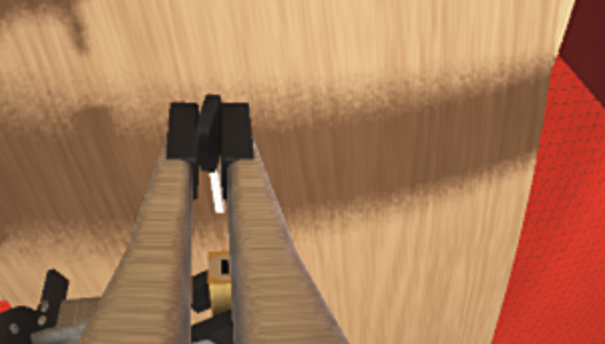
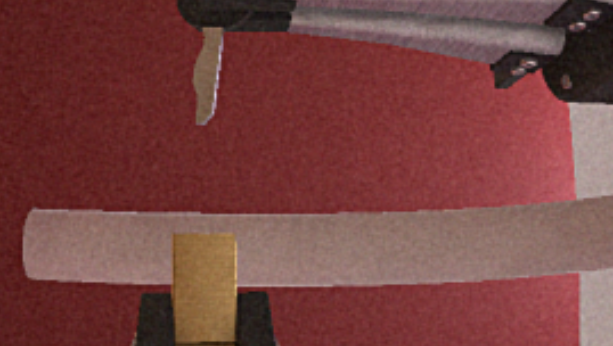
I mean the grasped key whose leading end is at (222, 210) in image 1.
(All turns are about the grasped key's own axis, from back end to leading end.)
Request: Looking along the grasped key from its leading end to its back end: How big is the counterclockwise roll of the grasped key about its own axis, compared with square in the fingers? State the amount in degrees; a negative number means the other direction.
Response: 11
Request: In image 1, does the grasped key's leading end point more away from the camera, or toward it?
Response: away
